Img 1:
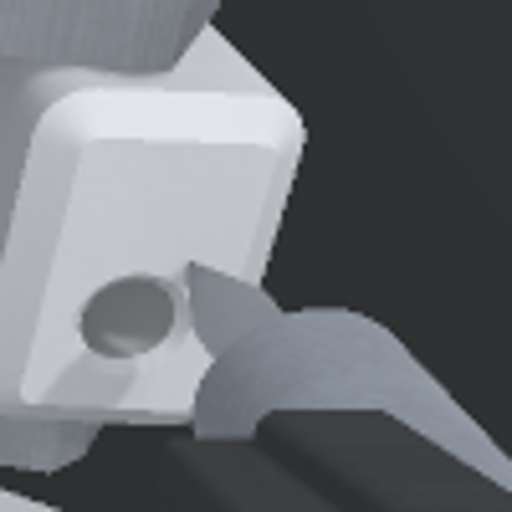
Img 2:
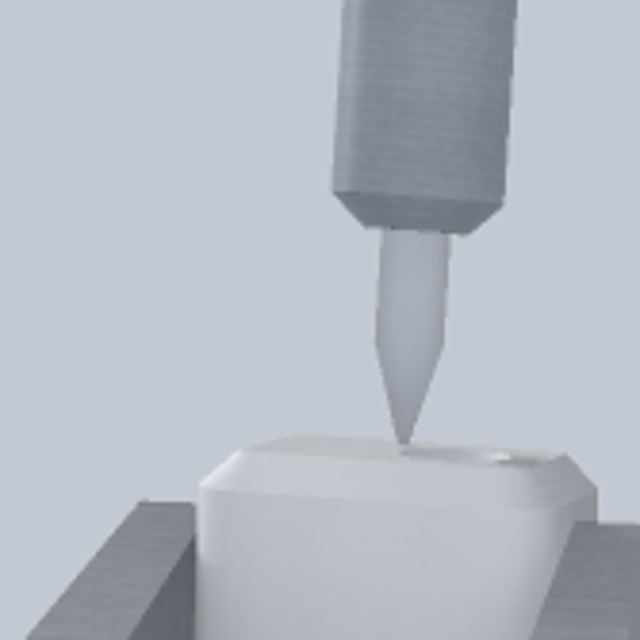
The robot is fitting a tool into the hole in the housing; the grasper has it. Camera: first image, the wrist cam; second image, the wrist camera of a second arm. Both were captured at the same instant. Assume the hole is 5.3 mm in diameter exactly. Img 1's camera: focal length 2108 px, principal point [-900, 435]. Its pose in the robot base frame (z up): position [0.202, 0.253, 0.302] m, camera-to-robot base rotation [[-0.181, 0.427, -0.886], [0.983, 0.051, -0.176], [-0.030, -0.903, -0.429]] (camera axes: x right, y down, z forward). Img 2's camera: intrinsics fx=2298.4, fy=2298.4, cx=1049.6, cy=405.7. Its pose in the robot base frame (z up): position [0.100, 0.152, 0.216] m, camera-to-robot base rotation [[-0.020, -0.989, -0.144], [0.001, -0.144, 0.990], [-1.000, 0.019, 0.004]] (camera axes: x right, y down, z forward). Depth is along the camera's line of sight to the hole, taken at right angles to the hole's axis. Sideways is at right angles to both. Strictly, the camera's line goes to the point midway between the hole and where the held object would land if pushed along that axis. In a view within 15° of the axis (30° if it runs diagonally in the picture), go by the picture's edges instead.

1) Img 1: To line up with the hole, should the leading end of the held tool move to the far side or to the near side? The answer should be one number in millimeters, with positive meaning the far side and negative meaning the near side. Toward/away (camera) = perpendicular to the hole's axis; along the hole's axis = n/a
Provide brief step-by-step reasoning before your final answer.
Img 1: tip at [191, 266], hole at [131, 325]
Img 2: tip at [402, 444], hole at [455, 454]
Let g be the gap along the axis, d the offset away from img 1's camera, and s the offset to the right in img 1
s ≈ 4.4 mm
In img 1 it looks -1.3 mm out along the axis: 0.54 g + 0.84 d - 0.03 s = -1.3
In img 2 it looks 0.5 mm out along the axis: 0.99 g + 0.05 d + 0.1 s = 0.5
Solving: g = 0.1 mm, d = -1.5 mm
So: 1.5

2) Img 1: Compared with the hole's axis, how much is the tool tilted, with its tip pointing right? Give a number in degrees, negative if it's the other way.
-1

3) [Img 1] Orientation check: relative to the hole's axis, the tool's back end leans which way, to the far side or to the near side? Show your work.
Tip at [191, 266]
10 mm back along its center line: [259, 349]
If it were straight, that would be at [252, 347]
The difference has a component of 4.9 px to the far side
At about 15.76 px/mm, that's 4.9 / 15.76 = 0.3 mm
Its back end leans asin(0.3 / 10) = 2° that way, so its tip points to the near side
So: Far side
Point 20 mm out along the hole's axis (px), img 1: [250, 505]
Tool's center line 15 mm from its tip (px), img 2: [418, 202]
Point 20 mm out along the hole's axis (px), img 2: [470, 126]
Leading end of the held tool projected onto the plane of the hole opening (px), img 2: [402, 446]
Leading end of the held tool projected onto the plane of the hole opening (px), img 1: [190, 265]
